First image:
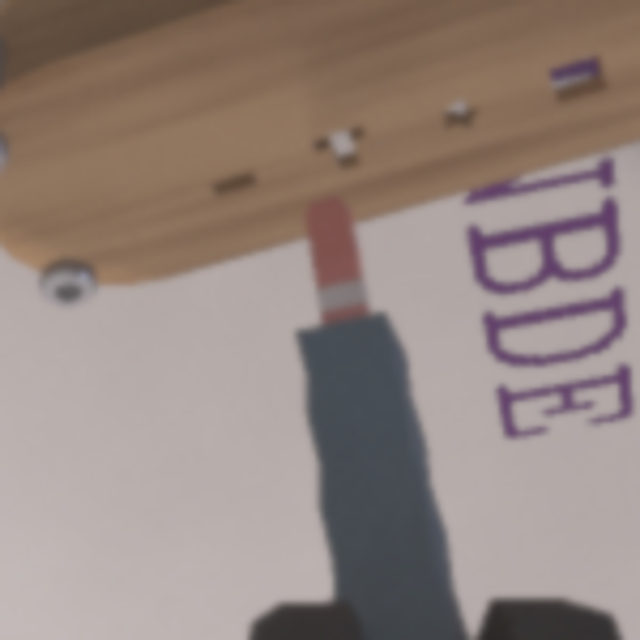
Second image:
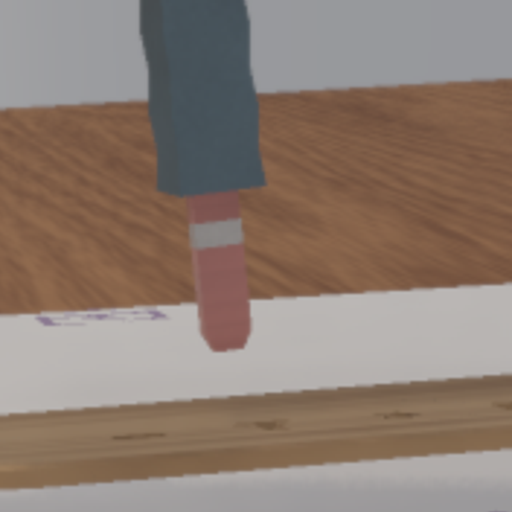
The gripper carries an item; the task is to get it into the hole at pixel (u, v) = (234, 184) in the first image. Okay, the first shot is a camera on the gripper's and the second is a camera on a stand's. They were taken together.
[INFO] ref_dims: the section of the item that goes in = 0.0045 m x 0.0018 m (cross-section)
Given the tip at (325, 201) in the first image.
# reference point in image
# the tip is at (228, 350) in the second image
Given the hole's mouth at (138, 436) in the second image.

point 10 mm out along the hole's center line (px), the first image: (246, 262)
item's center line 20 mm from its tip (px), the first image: (361, 396)
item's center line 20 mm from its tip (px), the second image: (205, 136)
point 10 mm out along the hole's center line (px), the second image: (132, 327)
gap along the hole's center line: 7.1 mm
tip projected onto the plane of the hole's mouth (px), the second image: (232, 425)
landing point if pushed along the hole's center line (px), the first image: (312, 148)
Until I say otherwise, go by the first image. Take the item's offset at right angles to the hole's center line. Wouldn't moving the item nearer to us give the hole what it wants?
No
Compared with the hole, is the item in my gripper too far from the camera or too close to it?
It's too close to the camera.
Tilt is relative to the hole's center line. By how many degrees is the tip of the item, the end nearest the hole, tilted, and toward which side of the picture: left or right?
2.8° to the right
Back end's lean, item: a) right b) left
b
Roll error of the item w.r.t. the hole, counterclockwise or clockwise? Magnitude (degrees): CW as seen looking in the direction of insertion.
Can't tell exactly from this view: somewhere between 20.0 deg clockwise and 16.0 deg counterclockwise. I'd look again from closer, or from another side.
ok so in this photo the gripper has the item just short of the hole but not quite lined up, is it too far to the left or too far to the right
too far to the right
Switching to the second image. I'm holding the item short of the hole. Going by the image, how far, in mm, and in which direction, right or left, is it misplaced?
8.6 mm, right
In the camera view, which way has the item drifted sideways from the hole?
To the right
